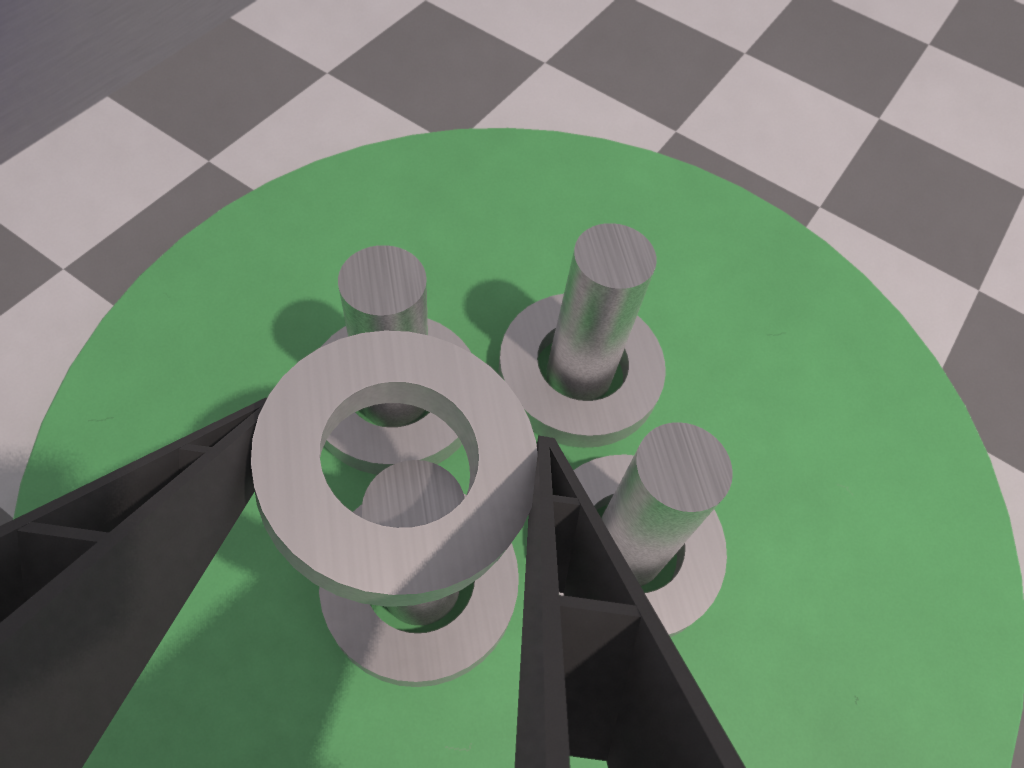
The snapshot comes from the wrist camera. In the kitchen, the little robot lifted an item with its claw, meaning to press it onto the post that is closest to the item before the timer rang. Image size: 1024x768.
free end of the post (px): (414, 507)
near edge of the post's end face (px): (419, 557)
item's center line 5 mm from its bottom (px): (399, 458)
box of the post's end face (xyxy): [361, 460, 465, 557]
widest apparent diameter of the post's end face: 104 px
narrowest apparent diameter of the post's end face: 97 px
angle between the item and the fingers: 52 deg
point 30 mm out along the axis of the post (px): (408, 436)
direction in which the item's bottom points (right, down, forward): [-0.24, 0.48, 0.85]
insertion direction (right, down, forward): [-0.08, 0.50, 0.86]
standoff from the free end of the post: 11.4 mm
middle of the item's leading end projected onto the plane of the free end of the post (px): (399, 494)
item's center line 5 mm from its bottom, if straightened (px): (394, 457)
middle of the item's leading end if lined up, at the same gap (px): (412, 483)

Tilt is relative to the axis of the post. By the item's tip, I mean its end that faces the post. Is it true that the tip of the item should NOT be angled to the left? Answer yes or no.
yes

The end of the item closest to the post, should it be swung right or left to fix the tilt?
It should be swung right.

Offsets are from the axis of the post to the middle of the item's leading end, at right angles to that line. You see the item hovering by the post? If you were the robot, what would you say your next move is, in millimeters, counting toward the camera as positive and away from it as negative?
+3.0 mm

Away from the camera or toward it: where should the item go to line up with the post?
Toward it

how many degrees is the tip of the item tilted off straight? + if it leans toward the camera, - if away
-2°

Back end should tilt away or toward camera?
away

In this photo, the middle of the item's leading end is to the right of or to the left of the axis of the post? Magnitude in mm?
left, 2.5 mm

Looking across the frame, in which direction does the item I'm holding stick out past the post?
To the left.
